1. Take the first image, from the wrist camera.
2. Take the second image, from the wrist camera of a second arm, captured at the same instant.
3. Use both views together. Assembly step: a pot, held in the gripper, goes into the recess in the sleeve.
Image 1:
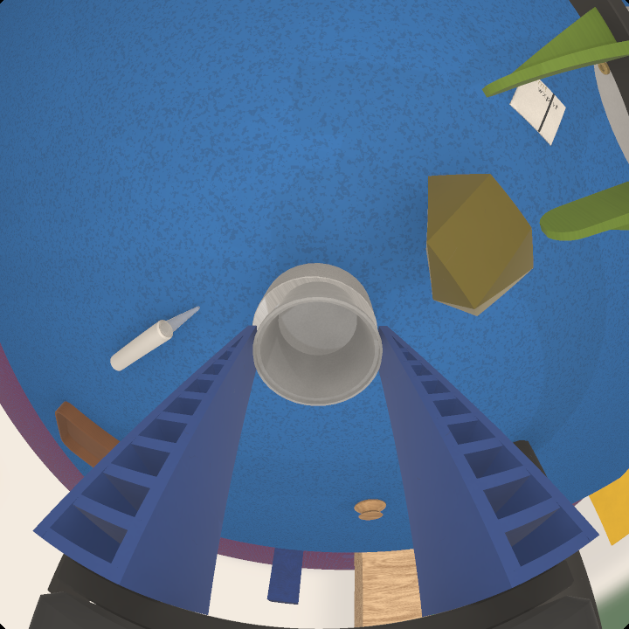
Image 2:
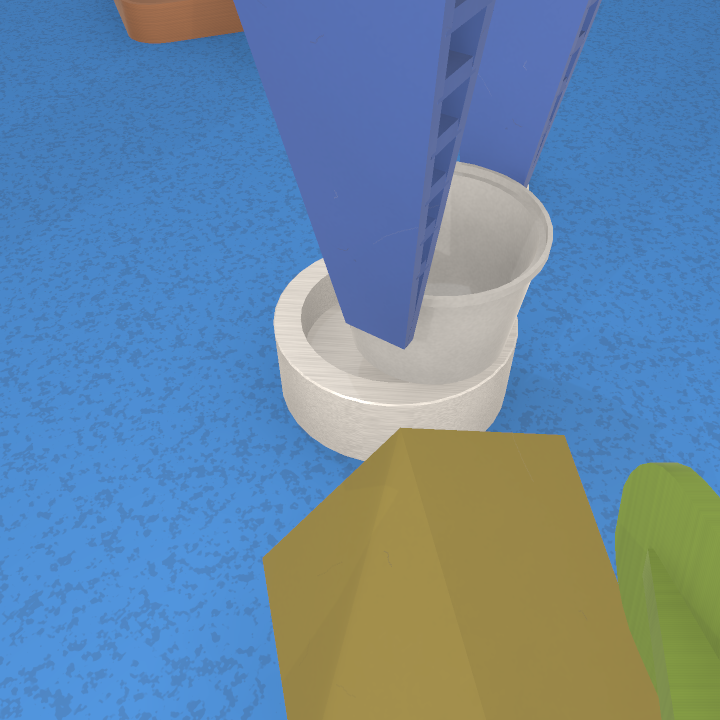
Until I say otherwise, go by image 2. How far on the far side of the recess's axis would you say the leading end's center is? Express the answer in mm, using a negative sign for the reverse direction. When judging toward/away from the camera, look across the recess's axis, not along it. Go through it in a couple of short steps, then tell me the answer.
Image 2: leading end at [428, 324], recess at [395, 313]
Image 1: leading end at [317, 321], recess at [314, 337]
Let g be the gap along the axis, d the offset away from image 2's camera, and s the offset to the right in image 2
s ≈ 8.4 mm
In image 2 it looks -2.5 mm out along the axis: 0.75 g + 0.66 d - 0.02 s = -2.5
In image 1 it looks 0.7 mm across the axis (right is positive): -0.83 d - 0.55 s = 0.7
Solving: g = 2.5 mm, d = -6.4 mm
So: -6.4

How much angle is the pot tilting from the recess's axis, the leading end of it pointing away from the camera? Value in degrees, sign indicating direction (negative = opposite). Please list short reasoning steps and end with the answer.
If it were straight, the pot would be seen about 48° from end-on
It's seen about 45° from end-on
Its tail end leans 48 - 45 = 3° towards the camera, so its leading end points away from the camera
So: 3

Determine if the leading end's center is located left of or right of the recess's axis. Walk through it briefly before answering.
Leading end at [428, 324], recess at [395, 313]
Gap along the axis ≈ 2.6 mm
Pushed straight in, it lands at [427, 332]
Its miss has a component of 33.6 px right
Scale that way ≈ 4.0 px/mm
Offset = 33.6 / 4.0 = 8.4 mm
So: right
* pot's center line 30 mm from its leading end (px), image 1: [317, 357]
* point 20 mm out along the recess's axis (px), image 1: [311, 361]
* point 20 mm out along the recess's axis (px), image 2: [397, 248]
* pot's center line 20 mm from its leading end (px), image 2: [434, 261]
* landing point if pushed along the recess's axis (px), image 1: [318, 318]

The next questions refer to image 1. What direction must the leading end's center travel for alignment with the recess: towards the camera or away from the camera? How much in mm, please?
away, 10.5 mm

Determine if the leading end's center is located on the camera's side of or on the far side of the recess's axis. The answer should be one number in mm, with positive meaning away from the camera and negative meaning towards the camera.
-10.5
